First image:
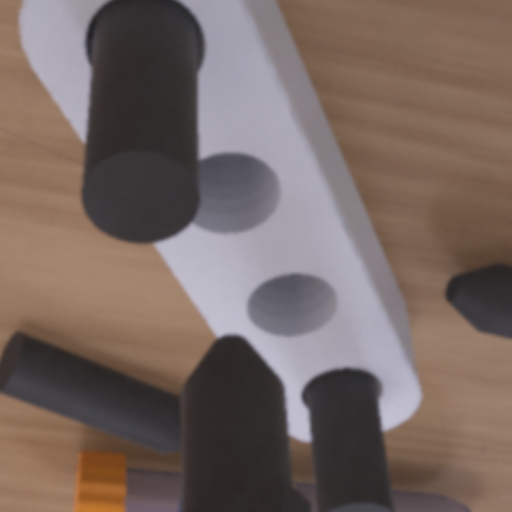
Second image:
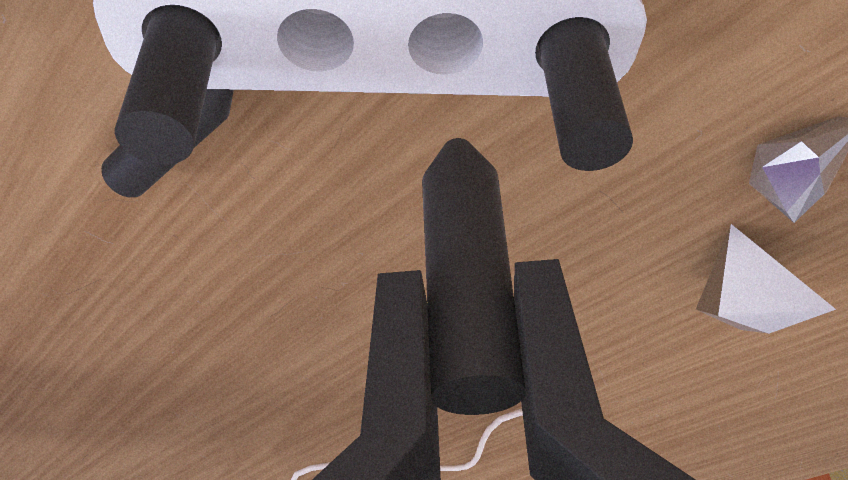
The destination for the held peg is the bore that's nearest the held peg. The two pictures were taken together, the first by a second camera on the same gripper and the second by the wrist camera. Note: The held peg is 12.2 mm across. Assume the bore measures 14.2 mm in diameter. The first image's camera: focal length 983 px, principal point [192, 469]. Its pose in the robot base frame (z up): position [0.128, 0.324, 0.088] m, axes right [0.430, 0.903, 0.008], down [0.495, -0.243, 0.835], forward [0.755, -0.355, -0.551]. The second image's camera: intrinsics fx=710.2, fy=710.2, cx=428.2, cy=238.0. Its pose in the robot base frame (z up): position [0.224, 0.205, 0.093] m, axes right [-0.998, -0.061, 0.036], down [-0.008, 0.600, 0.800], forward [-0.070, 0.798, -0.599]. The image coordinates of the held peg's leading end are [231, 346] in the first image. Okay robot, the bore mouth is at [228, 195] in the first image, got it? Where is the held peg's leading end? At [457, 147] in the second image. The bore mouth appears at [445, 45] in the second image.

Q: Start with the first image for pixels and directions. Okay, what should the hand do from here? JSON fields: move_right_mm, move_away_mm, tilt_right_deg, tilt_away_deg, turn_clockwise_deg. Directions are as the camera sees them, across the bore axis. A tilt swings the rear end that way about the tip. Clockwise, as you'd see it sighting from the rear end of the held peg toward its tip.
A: {"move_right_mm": 0.5, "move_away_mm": 0.4, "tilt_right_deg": 0, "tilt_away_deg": 0, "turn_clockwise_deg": 0}
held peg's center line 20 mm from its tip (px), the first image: [237, 486]
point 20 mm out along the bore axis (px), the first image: [233, 304]
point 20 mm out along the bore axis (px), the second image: [451, 119]
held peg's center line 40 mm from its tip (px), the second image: [476, 368]
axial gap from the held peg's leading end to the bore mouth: 27.1 mm
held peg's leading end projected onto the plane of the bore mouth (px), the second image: [448, 43]
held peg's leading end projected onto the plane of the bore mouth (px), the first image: [225, 192]
